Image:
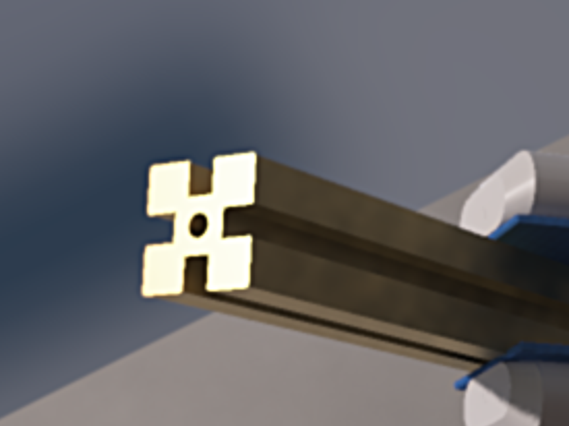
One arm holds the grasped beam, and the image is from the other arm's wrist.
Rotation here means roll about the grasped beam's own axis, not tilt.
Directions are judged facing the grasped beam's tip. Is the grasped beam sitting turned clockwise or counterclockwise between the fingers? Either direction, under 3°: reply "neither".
Clockwise
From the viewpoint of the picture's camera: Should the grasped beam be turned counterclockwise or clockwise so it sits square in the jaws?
Counterclockwise
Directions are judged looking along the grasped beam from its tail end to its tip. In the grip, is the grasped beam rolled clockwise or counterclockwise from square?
Counterclockwise
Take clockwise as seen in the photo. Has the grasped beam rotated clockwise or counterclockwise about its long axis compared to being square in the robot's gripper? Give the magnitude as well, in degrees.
5.6° clockwise
